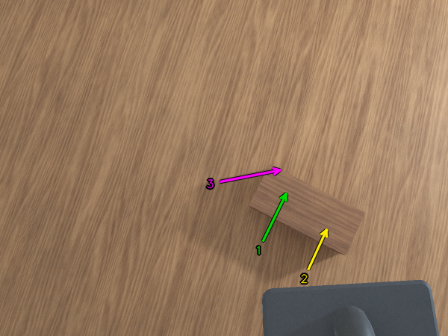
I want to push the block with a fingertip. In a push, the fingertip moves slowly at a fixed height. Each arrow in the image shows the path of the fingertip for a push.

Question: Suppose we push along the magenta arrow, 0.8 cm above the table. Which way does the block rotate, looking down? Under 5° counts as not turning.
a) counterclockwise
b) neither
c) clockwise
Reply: c
